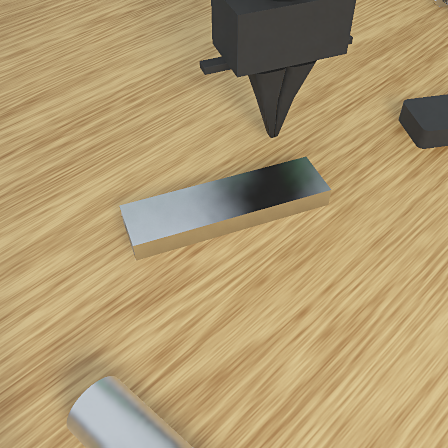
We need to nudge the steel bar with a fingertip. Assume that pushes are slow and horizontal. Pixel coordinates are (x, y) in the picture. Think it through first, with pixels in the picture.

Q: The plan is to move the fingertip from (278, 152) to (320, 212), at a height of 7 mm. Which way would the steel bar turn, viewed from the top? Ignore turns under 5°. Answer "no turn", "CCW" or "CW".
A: Center of mass: (226, 205)
Looking along the push, its line passes 61 mm left of the center of mass.
Pushing on the left turns it clockwise.
Answer: CW
